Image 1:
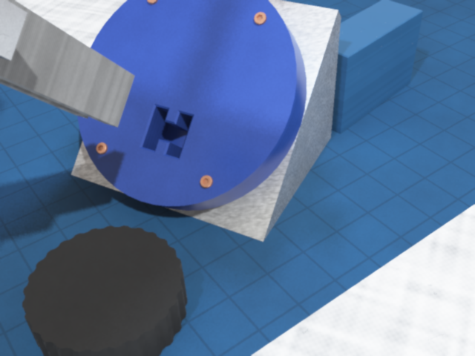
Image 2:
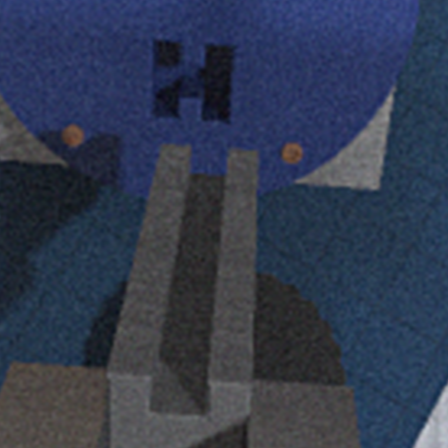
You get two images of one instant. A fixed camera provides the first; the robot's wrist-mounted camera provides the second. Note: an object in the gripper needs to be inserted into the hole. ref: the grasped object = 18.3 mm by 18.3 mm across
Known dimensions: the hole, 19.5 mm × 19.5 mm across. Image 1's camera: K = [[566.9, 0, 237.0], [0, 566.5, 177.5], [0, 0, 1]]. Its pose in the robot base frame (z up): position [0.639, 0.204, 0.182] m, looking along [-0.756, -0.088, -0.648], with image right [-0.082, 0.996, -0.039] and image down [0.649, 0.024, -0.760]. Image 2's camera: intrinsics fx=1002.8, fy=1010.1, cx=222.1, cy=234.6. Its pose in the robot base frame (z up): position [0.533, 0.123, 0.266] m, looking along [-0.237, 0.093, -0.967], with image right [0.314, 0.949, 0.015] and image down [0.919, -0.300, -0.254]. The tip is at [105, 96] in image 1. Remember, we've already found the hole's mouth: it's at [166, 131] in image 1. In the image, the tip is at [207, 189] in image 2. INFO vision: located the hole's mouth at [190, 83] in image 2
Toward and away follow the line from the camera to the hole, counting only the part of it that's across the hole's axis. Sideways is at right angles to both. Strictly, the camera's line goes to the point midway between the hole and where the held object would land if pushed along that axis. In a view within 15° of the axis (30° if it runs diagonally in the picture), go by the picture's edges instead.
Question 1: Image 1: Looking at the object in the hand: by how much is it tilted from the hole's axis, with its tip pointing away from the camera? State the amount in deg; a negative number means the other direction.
0
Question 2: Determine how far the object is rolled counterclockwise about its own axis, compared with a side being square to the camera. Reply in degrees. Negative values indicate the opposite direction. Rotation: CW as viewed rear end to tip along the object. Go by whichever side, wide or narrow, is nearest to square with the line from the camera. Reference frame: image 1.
10
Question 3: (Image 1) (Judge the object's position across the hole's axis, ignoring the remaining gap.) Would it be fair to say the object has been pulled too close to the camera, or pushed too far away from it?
pulled
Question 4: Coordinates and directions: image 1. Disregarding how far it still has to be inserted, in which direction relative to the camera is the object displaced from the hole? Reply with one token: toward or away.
toward
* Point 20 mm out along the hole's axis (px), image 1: [144, 120]
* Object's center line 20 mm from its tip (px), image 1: [69, 77]
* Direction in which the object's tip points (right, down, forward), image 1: [0.34, 0.15, 0.93]
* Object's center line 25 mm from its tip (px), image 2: [199, 252]
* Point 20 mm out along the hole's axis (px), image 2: [184, 113]
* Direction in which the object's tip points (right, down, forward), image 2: [0.04, -0.47, 0.88]
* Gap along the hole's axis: 59.3 mm
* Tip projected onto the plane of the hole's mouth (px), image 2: [220, 84]
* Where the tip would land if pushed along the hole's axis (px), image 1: [180, 134]
